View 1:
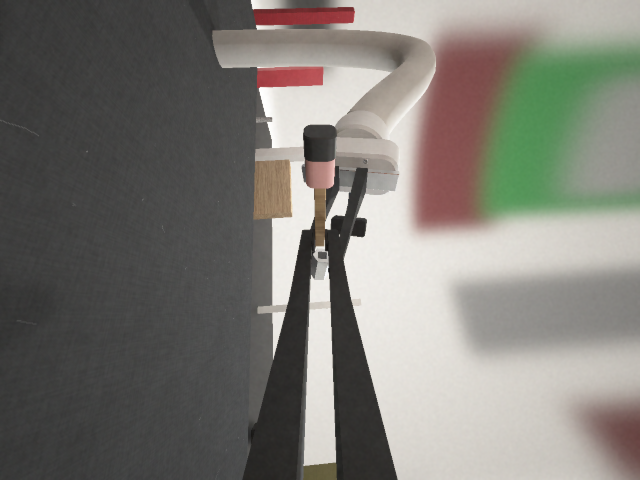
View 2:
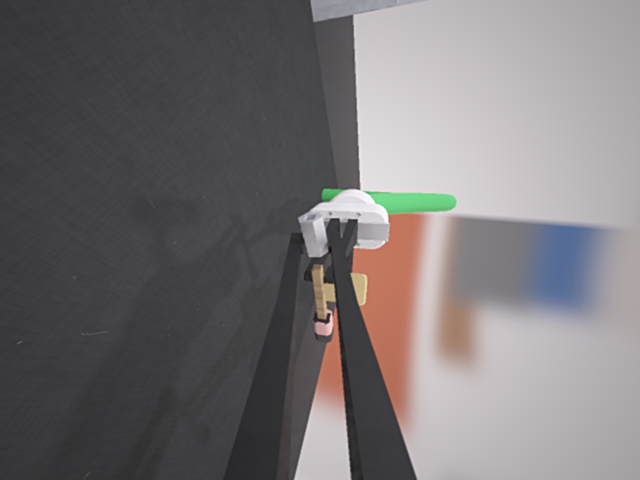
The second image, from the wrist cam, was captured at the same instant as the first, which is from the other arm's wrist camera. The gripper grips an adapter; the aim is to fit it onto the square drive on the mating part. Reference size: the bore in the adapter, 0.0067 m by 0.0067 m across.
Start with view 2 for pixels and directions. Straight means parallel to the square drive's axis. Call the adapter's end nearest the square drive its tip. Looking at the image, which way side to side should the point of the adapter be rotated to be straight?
Left
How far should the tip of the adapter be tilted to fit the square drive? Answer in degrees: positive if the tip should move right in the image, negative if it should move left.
-6.0°
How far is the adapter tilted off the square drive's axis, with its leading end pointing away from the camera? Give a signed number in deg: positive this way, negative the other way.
-3.5
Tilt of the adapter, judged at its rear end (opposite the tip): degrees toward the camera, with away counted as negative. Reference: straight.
-3.5°
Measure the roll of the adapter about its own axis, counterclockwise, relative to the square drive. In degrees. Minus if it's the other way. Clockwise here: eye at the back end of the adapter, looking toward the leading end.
-1.2
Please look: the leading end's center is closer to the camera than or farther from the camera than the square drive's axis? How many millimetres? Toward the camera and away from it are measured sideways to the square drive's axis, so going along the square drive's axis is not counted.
Closer, 0.9 mm
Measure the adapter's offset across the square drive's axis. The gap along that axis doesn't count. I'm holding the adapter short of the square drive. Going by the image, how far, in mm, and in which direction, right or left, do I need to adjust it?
1.7 mm, left
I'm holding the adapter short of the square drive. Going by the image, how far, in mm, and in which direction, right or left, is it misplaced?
1.7 mm, right
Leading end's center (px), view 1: (322, 255)
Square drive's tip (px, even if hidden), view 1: (319, 243)
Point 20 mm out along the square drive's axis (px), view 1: (319, 260)
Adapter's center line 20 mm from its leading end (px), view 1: (319, 270)
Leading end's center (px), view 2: (317, 251)
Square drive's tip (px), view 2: (317, 267)
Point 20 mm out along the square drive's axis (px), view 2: (314, 242)
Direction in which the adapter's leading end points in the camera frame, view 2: [0.19, 0.85, 0.49]
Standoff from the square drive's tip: 14.0 mm
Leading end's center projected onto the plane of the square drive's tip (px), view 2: (319, 267)
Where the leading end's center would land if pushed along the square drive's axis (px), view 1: (322, 243)
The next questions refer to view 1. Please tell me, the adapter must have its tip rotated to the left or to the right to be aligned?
To the left.
